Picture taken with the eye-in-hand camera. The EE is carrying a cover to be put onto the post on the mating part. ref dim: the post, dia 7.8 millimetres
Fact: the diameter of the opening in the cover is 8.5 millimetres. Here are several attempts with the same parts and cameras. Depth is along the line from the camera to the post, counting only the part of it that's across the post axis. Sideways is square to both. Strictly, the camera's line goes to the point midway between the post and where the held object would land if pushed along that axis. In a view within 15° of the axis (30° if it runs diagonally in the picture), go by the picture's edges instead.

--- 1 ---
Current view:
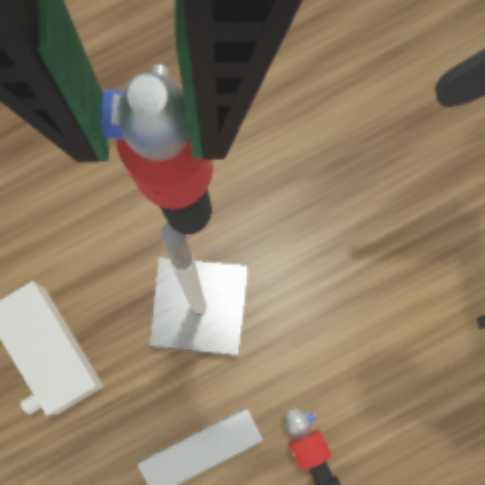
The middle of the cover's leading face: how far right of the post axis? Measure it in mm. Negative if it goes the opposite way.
+6.6
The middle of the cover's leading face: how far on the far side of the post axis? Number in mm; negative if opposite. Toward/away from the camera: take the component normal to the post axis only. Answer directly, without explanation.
+5.5
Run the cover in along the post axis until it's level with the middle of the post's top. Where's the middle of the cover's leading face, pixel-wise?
[188, 211]

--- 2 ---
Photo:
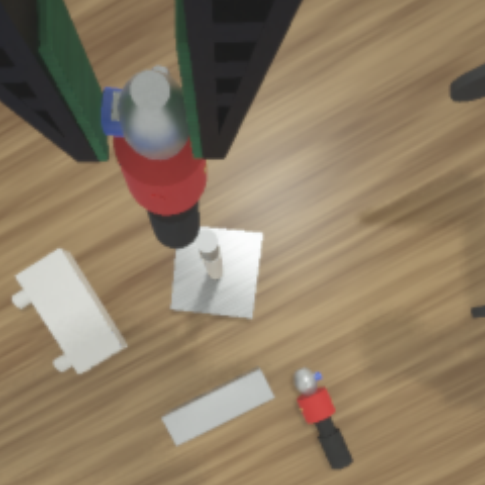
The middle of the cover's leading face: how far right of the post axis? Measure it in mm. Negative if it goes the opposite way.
-8.4
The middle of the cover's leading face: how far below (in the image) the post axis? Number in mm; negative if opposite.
-1.6
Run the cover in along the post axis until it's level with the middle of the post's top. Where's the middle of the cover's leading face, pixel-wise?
[182, 236]

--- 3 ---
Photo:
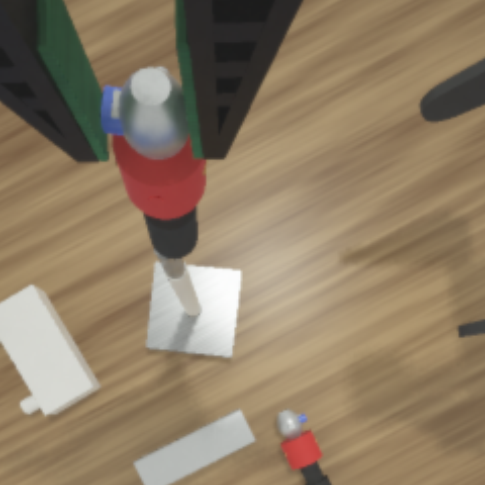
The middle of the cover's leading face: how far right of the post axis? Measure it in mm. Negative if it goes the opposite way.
+3.8
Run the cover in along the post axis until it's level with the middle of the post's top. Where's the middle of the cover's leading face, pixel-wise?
[176, 243]

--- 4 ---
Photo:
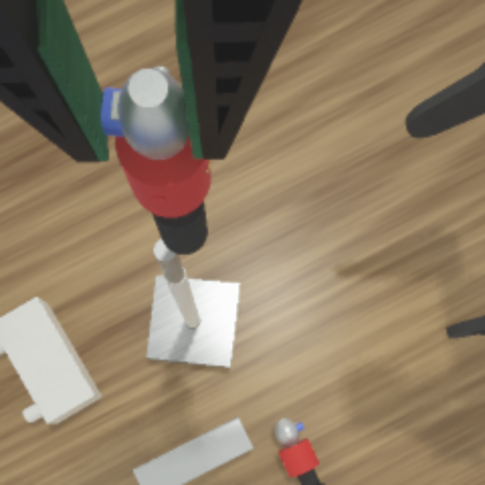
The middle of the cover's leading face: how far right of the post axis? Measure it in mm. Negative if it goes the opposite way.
+7.5
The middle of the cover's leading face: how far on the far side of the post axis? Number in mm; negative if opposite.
-2.6
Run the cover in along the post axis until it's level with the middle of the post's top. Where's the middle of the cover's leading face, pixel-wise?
[188, 250]

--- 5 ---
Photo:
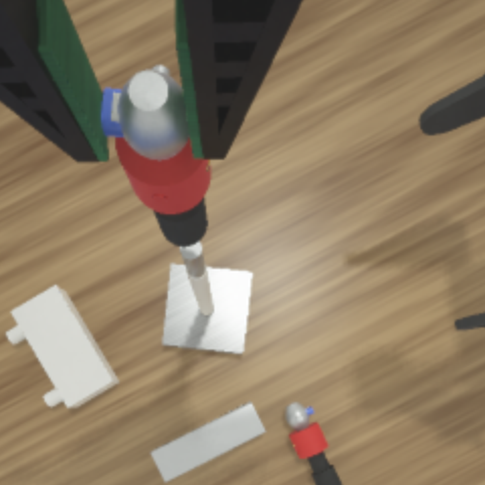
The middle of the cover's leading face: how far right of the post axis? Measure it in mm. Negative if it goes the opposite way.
0.0
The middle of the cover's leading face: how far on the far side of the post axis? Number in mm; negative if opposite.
0.0
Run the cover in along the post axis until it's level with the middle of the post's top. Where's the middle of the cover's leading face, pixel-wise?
[190, 248]

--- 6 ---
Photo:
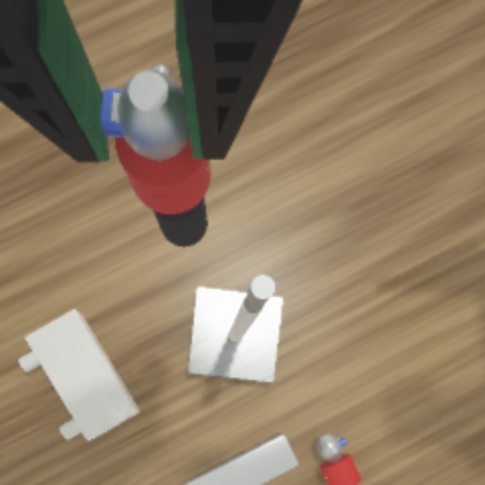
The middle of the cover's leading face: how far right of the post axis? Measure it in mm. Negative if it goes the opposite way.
-28.3
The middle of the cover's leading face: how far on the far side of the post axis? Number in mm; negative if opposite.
+12.0
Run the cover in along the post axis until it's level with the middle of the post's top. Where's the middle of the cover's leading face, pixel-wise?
[184, 233]

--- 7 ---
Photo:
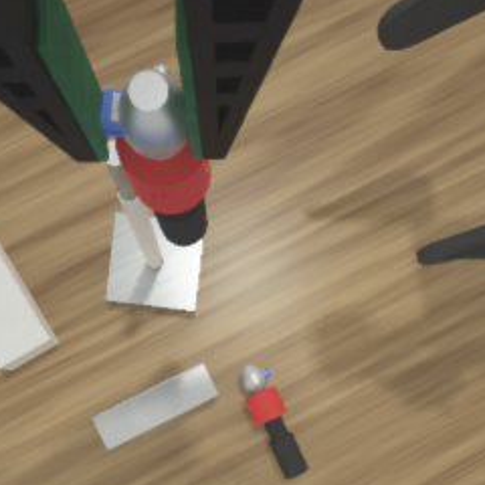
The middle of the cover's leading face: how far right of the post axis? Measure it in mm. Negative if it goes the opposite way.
+14.9
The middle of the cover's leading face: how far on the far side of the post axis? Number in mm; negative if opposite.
-27.0
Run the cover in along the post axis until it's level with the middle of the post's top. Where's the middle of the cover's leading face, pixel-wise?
[184, 225]
